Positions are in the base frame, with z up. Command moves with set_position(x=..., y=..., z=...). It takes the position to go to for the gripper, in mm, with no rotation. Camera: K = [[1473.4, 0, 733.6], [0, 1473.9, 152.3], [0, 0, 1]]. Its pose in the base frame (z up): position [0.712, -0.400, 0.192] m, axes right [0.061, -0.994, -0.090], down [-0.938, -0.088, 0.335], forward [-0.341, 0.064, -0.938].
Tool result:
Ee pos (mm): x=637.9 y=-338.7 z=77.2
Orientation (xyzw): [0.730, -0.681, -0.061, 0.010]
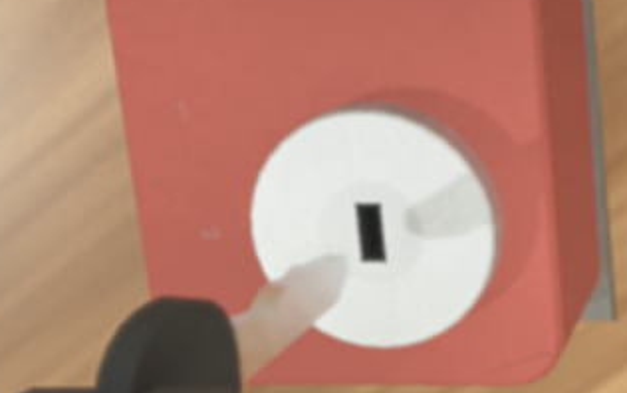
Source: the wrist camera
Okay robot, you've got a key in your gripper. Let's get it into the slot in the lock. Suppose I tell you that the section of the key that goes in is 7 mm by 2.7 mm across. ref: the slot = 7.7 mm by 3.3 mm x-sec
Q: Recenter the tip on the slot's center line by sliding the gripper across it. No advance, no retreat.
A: set_position(x=639.5, y=-340.3, z=77.1)
